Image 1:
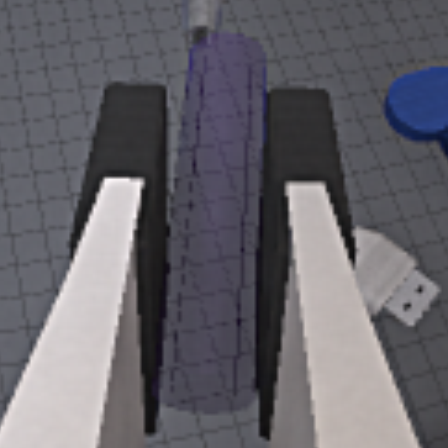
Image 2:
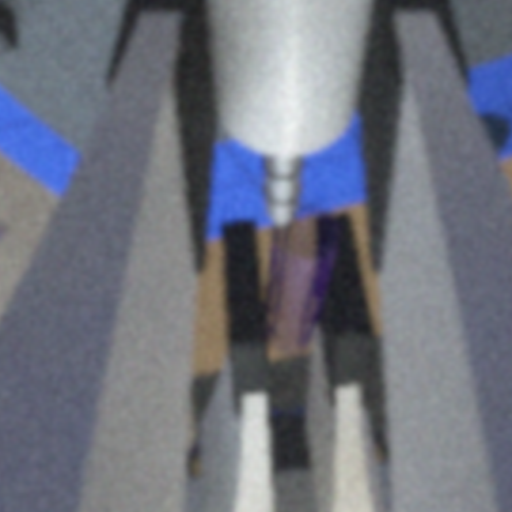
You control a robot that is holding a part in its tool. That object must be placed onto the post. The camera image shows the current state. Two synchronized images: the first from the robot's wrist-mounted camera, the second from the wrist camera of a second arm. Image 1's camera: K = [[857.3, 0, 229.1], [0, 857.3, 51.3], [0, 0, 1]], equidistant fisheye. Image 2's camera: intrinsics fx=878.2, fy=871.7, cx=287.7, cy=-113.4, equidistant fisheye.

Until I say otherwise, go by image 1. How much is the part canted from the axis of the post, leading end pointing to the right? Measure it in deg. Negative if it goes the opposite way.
2

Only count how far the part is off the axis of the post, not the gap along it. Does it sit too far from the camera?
No.

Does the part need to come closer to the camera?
No.

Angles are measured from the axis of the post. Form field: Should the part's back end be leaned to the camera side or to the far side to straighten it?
The back end should be leaned 2° to the far side.

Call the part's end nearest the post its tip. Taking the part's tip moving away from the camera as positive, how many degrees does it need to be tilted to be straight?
-2°

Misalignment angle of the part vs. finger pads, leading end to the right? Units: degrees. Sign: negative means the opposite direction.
2
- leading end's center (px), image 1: (228, 58)
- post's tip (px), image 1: (201, 37)
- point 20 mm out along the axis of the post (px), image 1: (193, 209)
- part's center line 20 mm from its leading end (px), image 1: (215, 235)
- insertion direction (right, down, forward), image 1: [0.01, -0.72, 0.69]
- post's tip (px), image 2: (281, 210)
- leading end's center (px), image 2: (306, 229)
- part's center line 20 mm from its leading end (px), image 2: (294, 295)
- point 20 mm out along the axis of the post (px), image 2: (279, 275)
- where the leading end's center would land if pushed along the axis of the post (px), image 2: (307, 215)
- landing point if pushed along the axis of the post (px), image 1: (228, 31)
